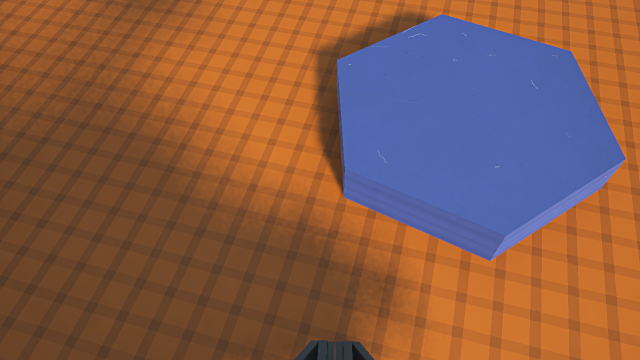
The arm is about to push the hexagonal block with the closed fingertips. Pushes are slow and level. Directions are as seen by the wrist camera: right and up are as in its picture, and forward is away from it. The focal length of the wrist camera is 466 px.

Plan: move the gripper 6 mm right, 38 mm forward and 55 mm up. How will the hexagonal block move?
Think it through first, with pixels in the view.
The push goes from (335, 355) to (352, 124).
In the view, it goes mostly up.
The center of mass is at (462, 121). Projected to the push's height, it's at (465, 114).
The push's line passes left of the center of mass.
Pushing up, left of the center of mass, turns it clockwise.
Answer: It slides, and turns clockwise by about 20° (seen from above).

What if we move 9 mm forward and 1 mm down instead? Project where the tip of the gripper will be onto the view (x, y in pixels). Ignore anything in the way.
(333, 347)
